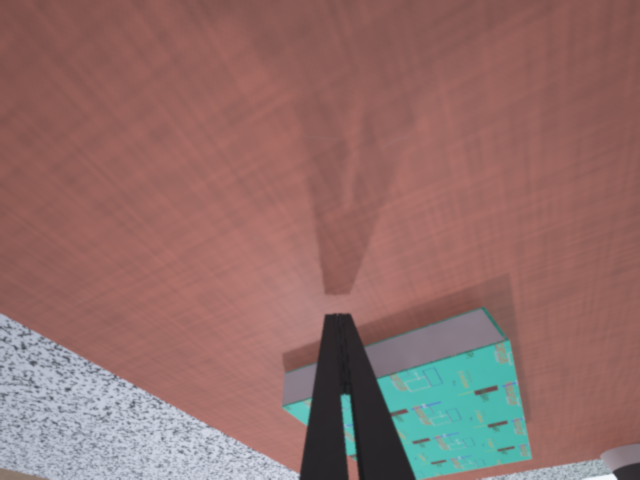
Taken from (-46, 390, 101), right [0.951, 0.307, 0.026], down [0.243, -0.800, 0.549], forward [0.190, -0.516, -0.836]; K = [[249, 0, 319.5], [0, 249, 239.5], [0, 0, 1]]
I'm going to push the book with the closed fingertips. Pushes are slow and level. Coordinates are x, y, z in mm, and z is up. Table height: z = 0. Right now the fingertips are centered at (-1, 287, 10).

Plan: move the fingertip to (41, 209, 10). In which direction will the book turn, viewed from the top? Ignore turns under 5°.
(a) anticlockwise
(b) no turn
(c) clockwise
a

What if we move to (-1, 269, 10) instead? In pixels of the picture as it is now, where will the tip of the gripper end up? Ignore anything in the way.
(326, 338)
